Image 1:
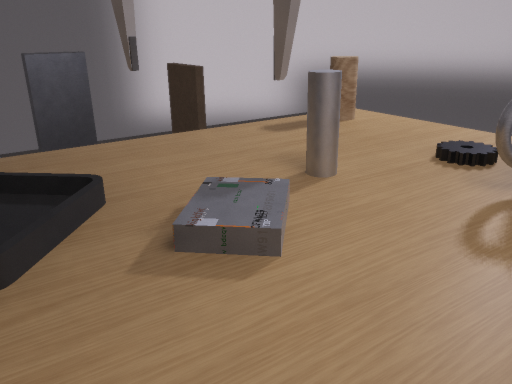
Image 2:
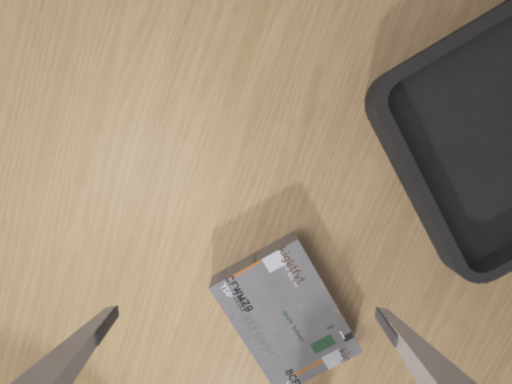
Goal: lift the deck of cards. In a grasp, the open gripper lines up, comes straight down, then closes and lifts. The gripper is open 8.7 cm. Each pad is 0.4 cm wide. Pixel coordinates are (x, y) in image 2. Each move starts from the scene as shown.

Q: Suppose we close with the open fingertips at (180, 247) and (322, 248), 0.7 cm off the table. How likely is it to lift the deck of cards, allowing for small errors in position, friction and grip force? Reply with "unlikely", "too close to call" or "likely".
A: unlikely

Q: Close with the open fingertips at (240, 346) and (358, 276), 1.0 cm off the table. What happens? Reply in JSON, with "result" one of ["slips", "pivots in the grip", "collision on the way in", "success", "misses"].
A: {"result": "success"}

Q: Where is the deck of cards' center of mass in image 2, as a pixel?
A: (286, 313)

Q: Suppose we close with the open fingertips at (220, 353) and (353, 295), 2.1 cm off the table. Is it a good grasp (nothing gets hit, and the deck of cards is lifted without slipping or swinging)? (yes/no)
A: no

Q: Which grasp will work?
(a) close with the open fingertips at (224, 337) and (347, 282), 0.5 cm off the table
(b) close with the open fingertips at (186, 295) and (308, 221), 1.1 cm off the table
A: (a)

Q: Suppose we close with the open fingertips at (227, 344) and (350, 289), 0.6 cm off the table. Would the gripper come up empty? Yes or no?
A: No

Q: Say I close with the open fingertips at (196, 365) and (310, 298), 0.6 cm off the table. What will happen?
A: A finger hits the deck of cards on the way in.

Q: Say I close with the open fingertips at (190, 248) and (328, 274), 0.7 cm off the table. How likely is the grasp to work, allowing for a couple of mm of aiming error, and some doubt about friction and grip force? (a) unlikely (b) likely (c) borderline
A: a
